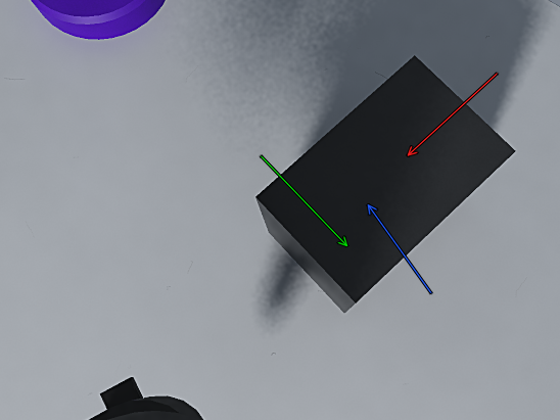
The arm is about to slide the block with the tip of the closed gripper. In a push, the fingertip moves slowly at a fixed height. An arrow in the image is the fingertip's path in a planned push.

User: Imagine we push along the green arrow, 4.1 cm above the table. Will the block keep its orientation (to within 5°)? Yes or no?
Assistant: No
